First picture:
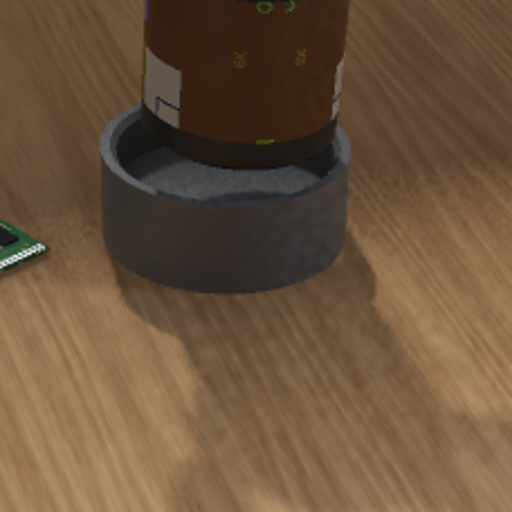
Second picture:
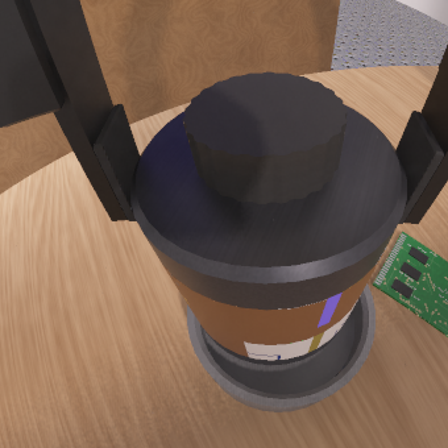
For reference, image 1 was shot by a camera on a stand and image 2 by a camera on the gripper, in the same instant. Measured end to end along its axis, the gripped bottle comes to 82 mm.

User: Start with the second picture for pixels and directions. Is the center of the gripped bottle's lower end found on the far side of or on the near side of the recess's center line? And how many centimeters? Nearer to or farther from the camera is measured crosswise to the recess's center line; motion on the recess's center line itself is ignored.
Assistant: Far side, 0.4 cm
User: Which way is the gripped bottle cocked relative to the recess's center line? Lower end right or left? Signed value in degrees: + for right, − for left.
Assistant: +3
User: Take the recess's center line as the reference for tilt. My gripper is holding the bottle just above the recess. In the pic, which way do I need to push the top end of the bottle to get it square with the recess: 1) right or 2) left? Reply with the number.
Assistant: 1
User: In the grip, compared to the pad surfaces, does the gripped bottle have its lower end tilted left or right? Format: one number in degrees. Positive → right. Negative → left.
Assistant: +4
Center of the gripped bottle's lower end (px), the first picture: (238, 125)
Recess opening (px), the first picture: (225, 144)
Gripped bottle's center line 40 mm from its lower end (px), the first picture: (247, 7)
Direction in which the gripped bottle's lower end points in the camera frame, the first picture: [-0.08, 0.76, 0.64]
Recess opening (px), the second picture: (282, 308)
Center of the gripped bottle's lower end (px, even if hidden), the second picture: (272, 288)
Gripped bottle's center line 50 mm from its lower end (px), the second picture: (269, 207)
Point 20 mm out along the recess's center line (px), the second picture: (286, 288)
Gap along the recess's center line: 1.0 cm
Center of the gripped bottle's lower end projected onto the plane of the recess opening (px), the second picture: (271, 298)
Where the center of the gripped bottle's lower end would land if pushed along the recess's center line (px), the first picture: (237, 152)
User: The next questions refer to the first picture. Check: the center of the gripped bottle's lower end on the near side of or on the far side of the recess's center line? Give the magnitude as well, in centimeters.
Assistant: Near side, 0.5 cm
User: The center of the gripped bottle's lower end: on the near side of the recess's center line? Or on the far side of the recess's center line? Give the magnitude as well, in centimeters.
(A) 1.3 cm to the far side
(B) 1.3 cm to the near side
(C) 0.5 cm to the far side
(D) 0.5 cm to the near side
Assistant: D
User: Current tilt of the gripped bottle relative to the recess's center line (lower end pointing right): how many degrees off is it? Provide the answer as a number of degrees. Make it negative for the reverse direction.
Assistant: -3
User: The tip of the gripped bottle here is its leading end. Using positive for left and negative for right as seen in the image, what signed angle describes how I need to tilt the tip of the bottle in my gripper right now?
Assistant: -3°
